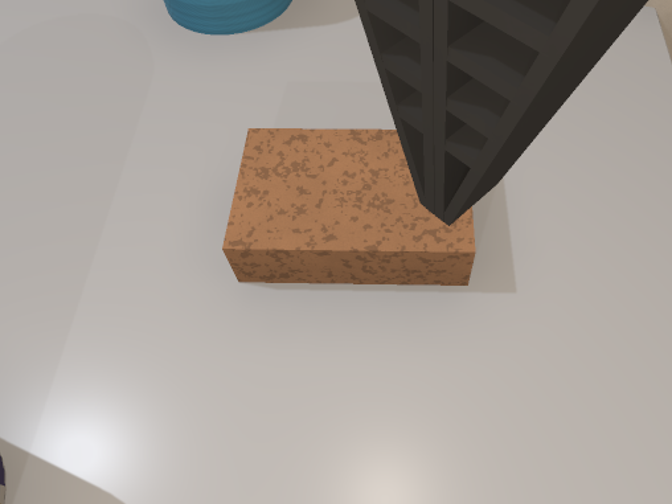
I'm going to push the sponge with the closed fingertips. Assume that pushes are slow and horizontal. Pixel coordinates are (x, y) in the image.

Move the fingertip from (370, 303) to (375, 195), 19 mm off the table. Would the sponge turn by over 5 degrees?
Yes.

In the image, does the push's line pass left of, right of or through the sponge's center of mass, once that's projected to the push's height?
Right of it
